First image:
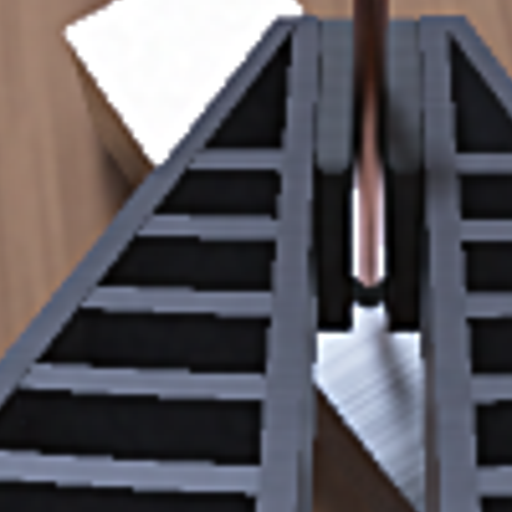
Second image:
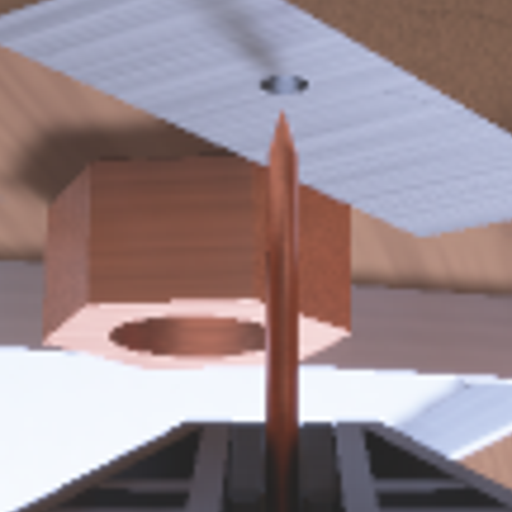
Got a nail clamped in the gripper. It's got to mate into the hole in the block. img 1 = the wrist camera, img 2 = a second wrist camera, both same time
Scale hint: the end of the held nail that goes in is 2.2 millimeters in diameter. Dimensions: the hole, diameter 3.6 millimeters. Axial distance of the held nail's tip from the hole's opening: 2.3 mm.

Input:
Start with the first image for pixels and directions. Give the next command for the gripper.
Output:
It's lined up and straight, so slide it straight in.
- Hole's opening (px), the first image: [367, 290]
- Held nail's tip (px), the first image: [368, 285]
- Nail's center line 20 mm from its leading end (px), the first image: [369, 192]
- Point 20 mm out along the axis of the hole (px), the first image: [368, 198]
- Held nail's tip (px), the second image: [282, 113]
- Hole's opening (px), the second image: [283, 85]
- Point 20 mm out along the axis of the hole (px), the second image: [283, 361]
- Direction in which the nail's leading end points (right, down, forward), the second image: [0.00, -0.96, 0.26]
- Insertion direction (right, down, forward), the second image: [0.00, -0.97, 0.26]
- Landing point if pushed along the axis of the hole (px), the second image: [282, 82]
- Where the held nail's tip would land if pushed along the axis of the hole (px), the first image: [368, 294]
